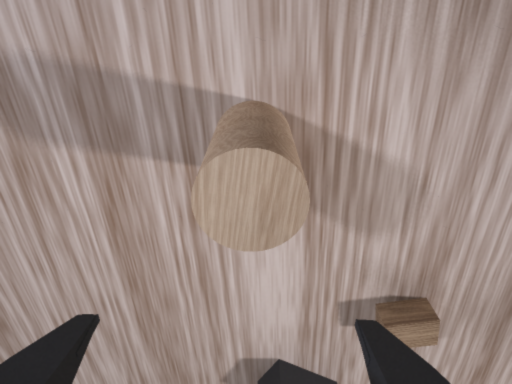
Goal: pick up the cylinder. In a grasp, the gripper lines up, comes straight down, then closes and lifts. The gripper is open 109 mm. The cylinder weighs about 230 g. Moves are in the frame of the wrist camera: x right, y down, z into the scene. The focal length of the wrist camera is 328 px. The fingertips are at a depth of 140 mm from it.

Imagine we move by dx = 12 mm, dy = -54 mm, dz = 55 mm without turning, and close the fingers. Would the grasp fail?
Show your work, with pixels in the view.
Open fingertips: (164, 190) and (347, 194)
Their height above the table: 100 mm
Way in: clear.
The fingers overlap it by 14 mm from their tips.
Width at the pads: 65 mm
Once gripped, the pads press on it head-on.
Weight: about 230 g
Center of mass: (252, 164), 2 mm horizontally from the middle of where it's gripped
The pads can hold that.
Answer: No.

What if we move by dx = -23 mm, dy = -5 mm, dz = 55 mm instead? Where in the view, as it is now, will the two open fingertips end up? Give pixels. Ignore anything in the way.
(105, 274) and (288, 277)

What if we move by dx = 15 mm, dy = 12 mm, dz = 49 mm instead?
(166, 305) and (355, 309)

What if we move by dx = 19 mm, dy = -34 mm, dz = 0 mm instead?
(144, 237) and (400, 243)
